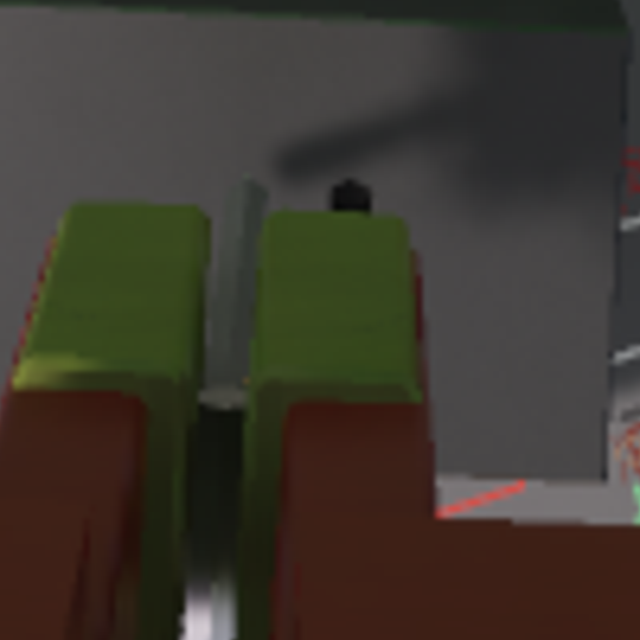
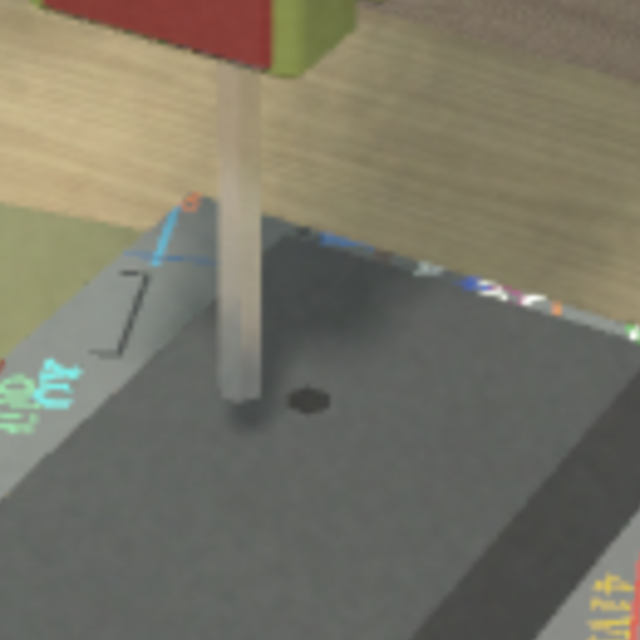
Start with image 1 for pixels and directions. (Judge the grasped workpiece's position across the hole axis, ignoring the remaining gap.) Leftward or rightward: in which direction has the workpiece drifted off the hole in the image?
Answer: Leftward
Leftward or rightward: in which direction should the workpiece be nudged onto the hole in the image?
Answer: Rightward
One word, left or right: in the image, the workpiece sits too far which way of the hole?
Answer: left
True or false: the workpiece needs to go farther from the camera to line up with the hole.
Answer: True
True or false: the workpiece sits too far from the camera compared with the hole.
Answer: False
